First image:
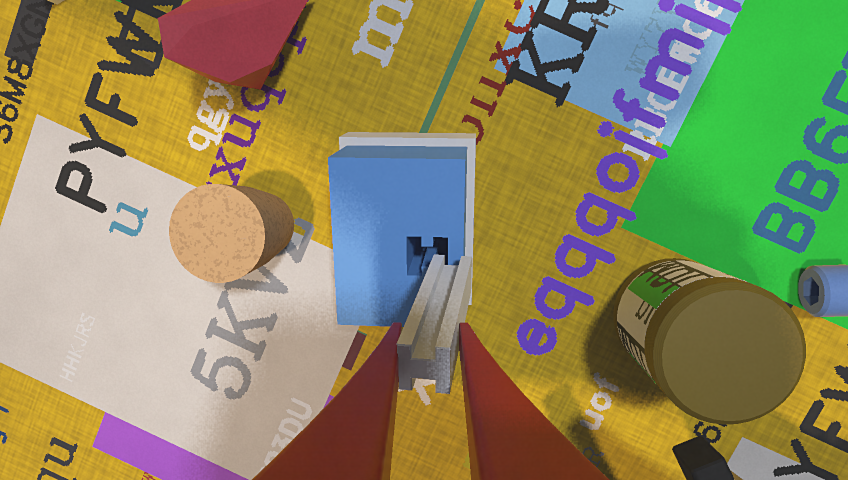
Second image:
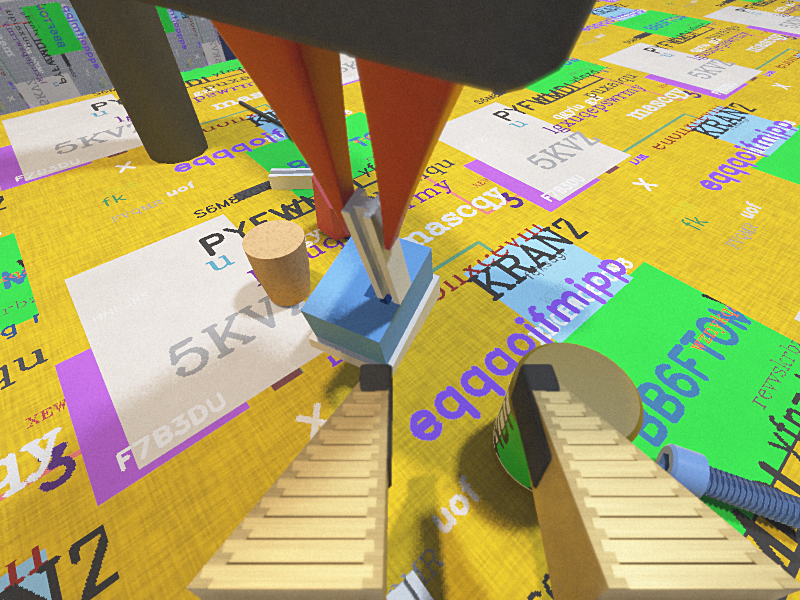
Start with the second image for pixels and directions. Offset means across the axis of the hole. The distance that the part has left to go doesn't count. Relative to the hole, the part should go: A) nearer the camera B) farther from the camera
B
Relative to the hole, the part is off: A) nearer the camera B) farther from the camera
A
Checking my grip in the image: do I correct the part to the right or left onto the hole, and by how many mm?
Left, 5.4 mm
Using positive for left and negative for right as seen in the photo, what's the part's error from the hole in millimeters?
-5.4 mm
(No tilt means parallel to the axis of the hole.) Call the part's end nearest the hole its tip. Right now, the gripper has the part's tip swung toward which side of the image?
Right
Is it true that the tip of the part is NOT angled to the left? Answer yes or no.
yes
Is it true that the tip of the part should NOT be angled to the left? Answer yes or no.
no
